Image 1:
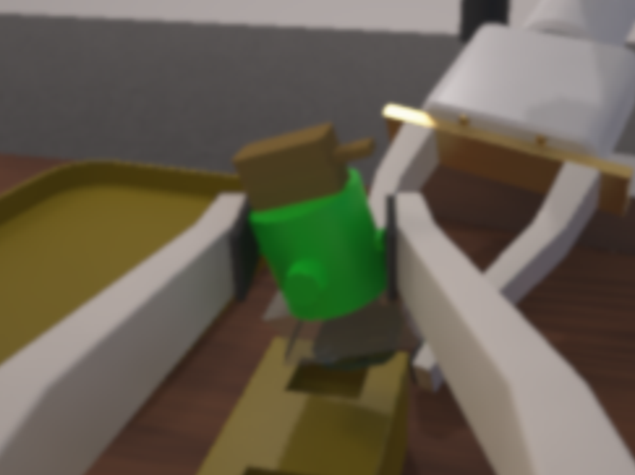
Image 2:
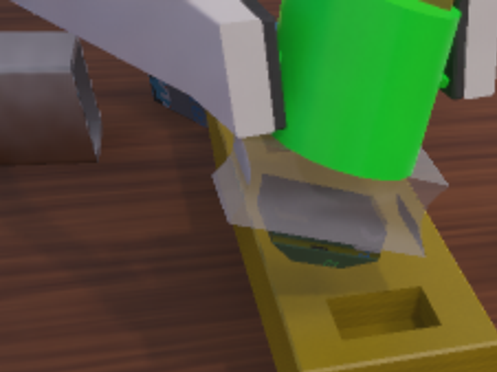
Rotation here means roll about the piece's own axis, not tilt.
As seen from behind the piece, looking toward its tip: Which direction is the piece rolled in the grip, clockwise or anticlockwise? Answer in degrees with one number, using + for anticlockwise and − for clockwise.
-11

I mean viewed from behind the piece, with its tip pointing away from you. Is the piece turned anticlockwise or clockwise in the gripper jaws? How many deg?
11 degrees clockwise

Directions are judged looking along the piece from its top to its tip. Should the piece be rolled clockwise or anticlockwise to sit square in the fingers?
anticlockwise

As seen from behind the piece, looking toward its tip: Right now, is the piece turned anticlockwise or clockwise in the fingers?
clockwise
